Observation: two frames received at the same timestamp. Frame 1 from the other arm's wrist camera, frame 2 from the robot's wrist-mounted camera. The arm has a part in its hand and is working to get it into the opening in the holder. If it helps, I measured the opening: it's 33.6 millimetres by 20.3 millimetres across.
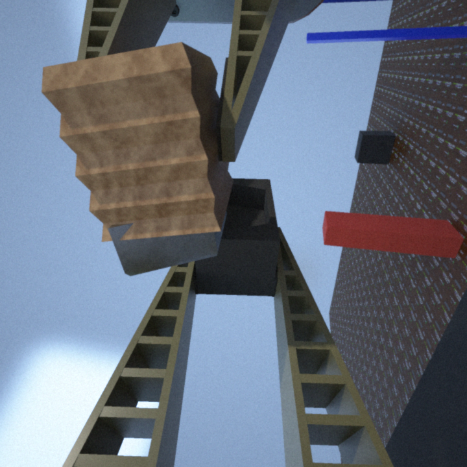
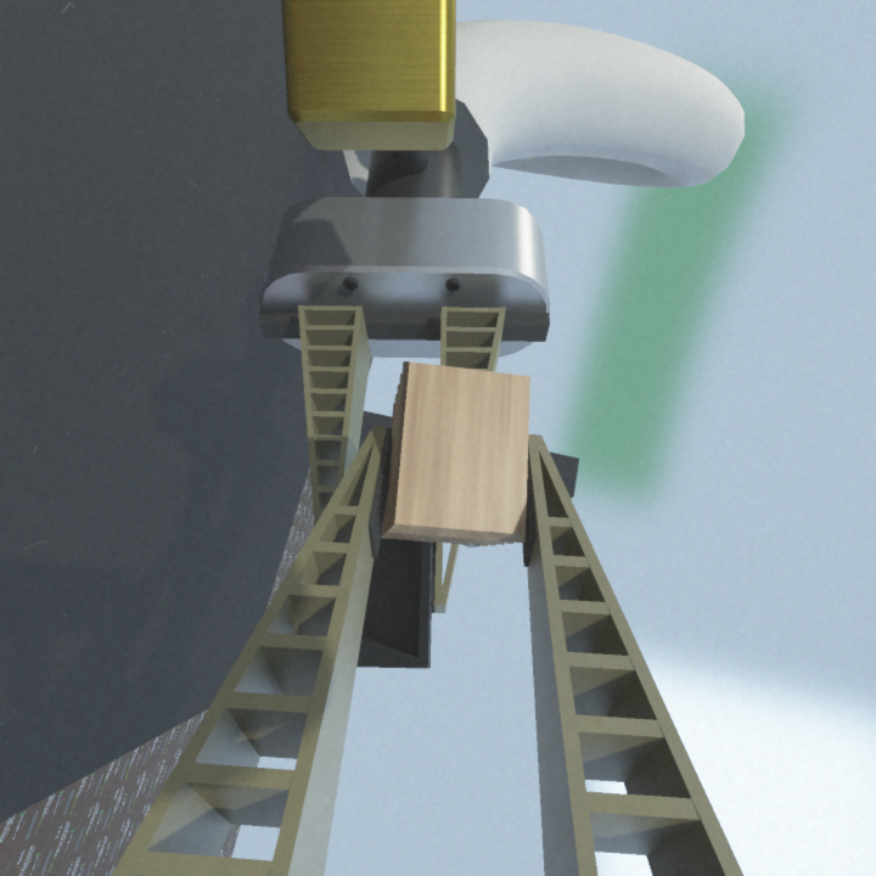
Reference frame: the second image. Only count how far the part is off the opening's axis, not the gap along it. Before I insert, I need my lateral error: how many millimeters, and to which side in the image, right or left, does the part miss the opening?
13 mm, right
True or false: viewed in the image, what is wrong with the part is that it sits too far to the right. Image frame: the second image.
True
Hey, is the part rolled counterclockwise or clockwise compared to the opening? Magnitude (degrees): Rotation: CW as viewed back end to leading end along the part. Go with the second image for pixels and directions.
clockwise, 2 degrees
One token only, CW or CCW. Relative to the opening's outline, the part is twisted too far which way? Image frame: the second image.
CW
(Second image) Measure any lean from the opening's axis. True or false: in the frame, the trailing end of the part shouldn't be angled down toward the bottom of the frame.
True
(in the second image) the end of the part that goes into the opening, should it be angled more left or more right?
right
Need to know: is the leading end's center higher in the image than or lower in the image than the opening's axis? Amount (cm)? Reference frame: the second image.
higher, 2.4 cm
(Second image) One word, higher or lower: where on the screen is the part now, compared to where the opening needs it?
higher
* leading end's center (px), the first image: (187, 238)
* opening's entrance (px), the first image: (237, 204)
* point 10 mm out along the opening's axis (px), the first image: (238, 177)
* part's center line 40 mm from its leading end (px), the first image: (144, 61)
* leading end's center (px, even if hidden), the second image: (434, 478)
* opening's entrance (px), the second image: (378, 580)
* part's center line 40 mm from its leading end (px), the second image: (466, 446)
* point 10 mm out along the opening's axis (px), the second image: (373, 573)
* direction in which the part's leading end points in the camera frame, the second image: [-0.15, 0.23, 0.96]
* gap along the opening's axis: 0.4 cm
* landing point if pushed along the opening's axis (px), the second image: (434, 484)
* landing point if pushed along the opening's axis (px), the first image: (188, 250)
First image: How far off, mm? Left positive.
15 mm
